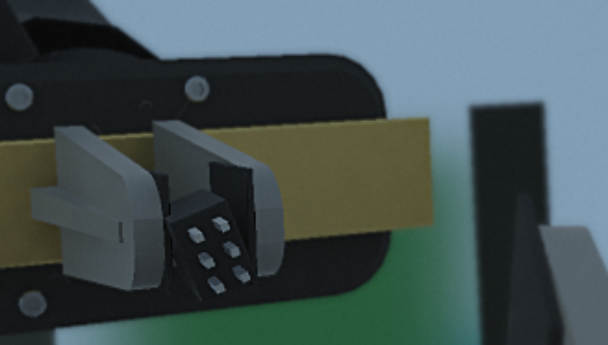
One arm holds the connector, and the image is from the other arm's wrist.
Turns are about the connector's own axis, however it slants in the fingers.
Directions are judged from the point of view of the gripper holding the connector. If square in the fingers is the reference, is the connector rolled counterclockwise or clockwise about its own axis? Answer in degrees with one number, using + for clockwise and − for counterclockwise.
19
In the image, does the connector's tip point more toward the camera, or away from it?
toward
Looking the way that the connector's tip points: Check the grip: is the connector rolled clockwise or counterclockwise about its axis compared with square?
clockwise
